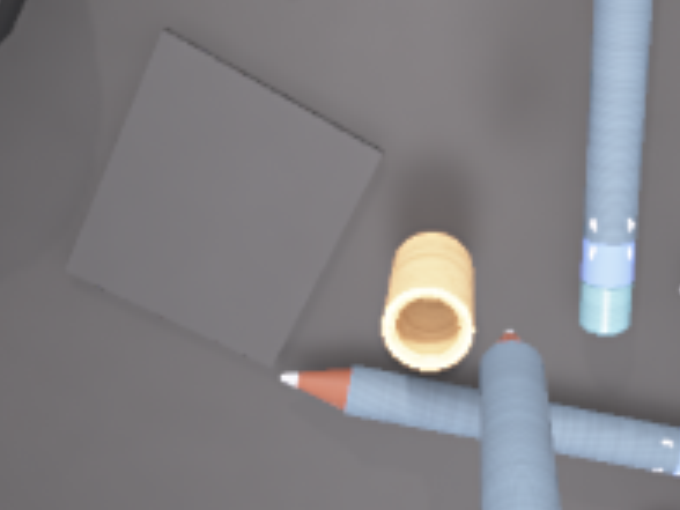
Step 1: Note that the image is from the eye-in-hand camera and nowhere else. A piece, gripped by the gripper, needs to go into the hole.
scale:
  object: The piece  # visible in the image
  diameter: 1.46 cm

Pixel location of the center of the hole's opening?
(428, 329)
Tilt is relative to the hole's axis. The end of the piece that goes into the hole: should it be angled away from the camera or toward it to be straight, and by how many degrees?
Away from the camera, 2°
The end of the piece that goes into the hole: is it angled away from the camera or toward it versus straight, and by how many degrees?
Toward the camera, 2°
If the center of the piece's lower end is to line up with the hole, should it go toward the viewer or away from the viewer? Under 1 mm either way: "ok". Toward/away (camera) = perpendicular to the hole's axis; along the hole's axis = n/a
away
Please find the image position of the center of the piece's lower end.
(509, 332)
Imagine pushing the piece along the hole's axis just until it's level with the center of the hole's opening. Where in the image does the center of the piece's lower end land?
(507, 308)
